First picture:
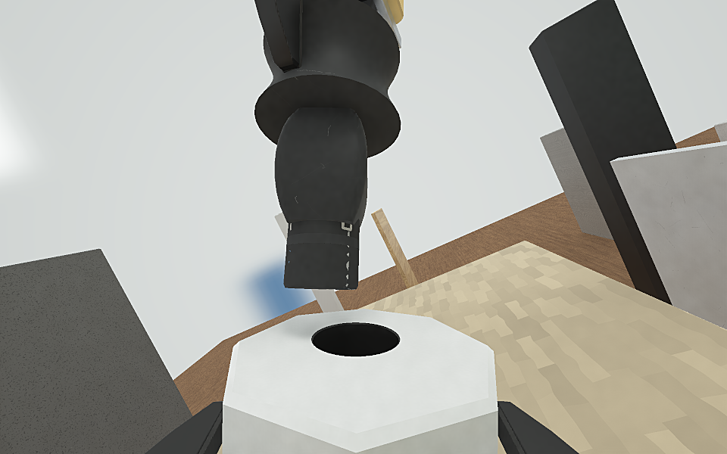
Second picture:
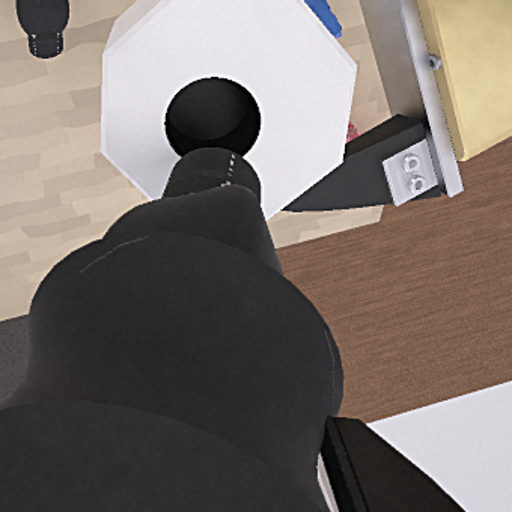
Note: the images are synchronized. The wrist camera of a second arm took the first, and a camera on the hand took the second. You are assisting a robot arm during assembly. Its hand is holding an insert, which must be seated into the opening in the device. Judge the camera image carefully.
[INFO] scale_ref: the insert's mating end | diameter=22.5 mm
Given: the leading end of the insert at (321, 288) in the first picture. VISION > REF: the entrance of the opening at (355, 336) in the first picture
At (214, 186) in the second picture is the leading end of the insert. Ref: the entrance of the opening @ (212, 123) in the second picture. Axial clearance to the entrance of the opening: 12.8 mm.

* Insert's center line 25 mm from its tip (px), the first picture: (325, 209)
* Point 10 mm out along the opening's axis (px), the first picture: (356, 302)
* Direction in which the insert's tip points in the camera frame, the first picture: [-0.02, 0.97, -0.23]
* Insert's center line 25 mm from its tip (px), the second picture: (201, 249)
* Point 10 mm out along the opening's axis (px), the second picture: (217, 137)
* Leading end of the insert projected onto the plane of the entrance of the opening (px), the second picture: (209, 164)
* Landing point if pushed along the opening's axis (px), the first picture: (320, 330)
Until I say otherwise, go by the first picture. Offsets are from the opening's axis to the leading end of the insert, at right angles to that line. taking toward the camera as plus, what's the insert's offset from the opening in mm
-5.5 mm
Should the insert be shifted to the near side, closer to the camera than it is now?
Yes
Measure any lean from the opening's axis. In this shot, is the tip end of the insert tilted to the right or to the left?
It's tilted to the left.
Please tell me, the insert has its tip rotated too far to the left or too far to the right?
Too far to the left.
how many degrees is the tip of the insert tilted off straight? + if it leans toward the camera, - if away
+12.9°
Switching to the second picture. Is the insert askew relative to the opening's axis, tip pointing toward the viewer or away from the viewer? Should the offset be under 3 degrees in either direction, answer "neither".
neither
